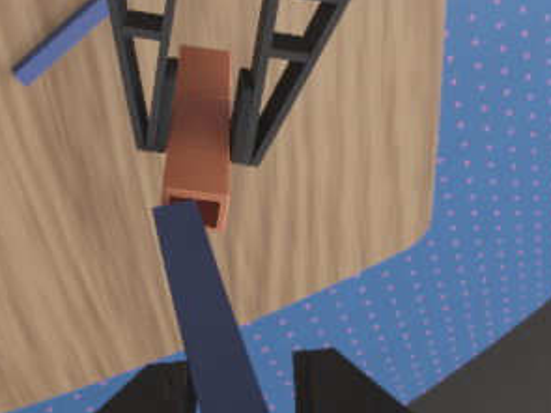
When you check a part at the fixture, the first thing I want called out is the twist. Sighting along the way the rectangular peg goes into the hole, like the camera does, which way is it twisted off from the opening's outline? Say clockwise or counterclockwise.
counterclockwise
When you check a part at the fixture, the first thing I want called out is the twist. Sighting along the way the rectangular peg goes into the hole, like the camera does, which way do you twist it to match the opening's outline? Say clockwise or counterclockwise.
clockwise
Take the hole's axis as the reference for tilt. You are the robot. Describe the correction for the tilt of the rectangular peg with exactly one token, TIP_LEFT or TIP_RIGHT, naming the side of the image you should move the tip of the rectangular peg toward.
TIP_RIGHT
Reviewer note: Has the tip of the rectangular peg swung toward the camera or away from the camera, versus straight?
The tip has swung 12° away from the camera.
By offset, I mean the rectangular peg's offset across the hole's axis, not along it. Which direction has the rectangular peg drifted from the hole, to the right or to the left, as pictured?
It has drifted to the left.
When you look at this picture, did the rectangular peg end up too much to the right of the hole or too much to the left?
left
